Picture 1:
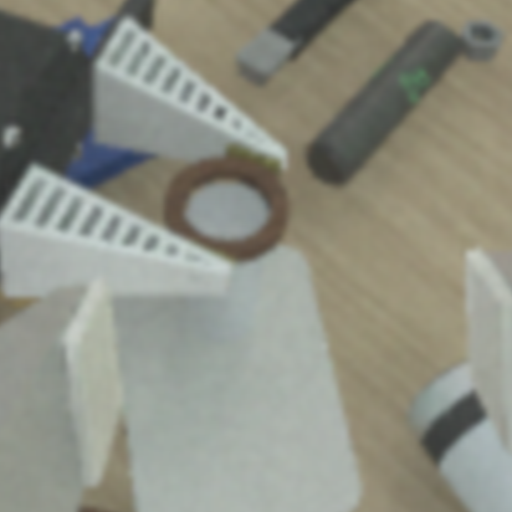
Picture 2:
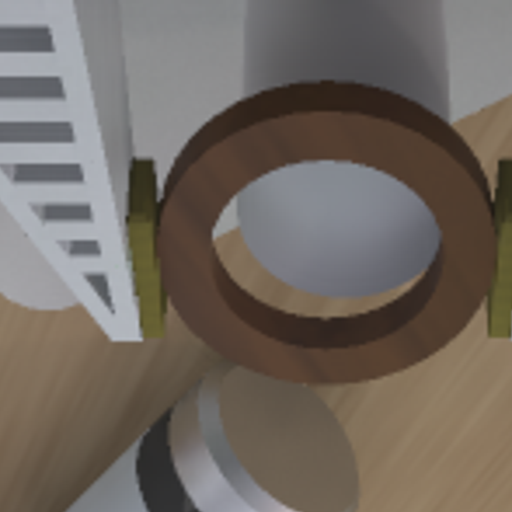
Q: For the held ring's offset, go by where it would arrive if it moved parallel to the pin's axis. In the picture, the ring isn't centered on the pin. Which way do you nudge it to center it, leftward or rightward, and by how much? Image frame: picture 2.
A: Rightward, 1.8 mm
